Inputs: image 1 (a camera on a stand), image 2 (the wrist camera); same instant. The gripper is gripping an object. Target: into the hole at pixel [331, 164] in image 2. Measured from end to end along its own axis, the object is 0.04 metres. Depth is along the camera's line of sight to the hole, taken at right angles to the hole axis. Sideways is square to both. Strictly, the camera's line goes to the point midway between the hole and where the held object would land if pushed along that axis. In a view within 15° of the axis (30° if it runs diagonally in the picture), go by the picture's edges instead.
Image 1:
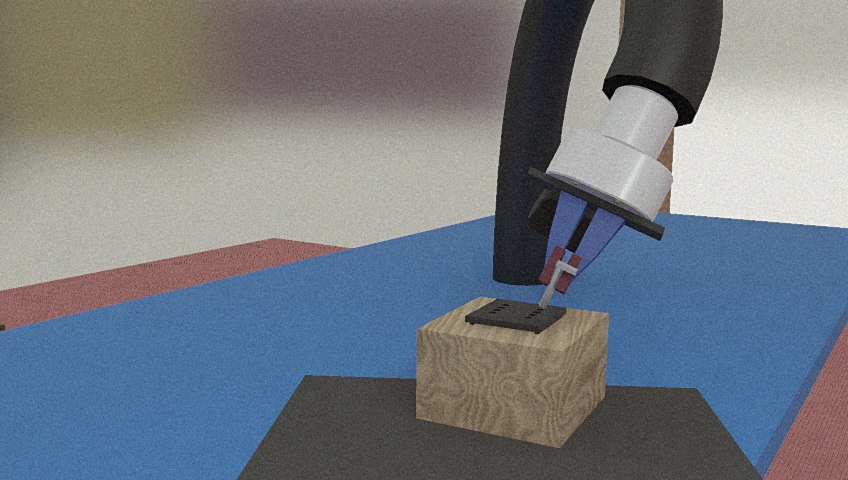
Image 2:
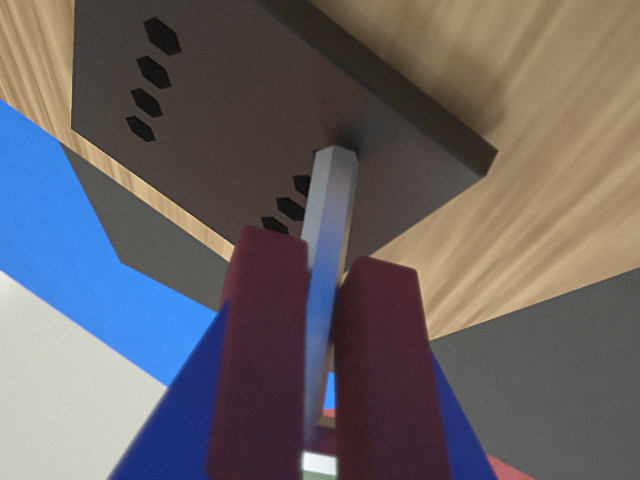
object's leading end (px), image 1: [542, 307]
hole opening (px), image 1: [540, 309]
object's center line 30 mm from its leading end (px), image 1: [557, 272]
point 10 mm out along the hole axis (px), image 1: [541, 296]
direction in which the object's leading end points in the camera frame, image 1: [-0.34, 0.89, 0.31]
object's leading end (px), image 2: [338, 156]
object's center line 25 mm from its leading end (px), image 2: [309, 336]
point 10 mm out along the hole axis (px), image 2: [296, 215]
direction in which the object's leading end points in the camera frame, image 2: [0.15, -0.90, 0.41]
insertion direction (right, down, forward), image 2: [0.47, -0.74, 0.48]
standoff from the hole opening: 1 mm
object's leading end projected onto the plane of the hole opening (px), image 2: [341, 150]
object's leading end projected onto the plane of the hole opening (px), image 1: [542, 308]
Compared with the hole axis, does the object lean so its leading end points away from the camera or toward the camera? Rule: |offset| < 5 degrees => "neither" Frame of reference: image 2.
neither
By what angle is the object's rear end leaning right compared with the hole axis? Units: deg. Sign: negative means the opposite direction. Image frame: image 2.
21
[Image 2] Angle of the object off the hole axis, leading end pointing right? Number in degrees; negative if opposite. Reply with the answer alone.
-21
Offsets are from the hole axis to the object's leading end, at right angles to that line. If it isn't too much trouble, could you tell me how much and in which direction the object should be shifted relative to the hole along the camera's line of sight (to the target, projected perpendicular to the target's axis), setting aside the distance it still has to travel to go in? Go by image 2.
4 mm away from the camera
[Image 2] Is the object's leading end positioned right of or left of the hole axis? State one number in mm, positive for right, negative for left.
0
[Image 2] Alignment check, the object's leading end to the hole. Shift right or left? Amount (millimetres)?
0 mm
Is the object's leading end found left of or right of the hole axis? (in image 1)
right
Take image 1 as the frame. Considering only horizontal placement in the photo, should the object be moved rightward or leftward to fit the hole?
It should be moved leftward.
